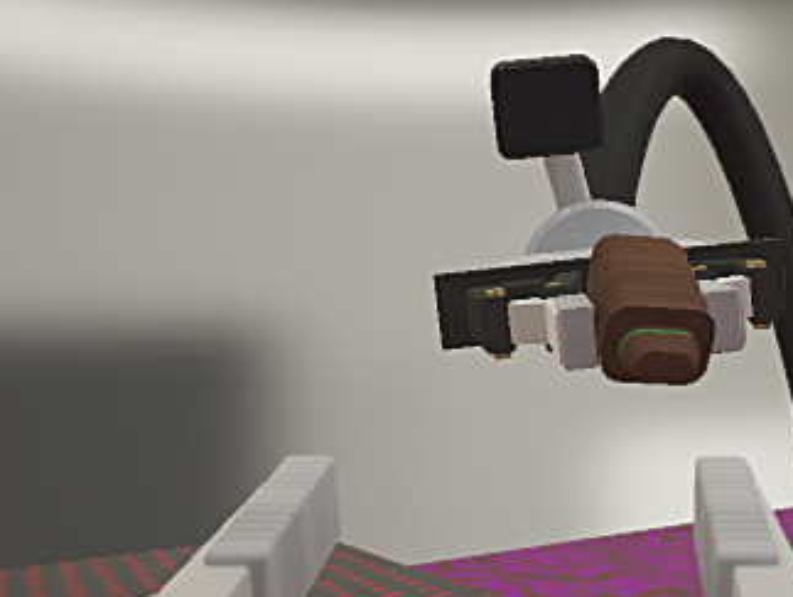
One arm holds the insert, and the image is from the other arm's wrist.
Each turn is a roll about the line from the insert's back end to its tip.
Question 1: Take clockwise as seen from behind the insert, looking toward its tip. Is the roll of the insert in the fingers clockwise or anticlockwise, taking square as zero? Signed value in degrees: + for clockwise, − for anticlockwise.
-11
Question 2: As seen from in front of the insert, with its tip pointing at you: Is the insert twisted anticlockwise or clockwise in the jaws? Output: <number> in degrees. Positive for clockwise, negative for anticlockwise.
11
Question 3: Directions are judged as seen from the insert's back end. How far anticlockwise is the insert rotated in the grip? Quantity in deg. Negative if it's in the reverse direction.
11
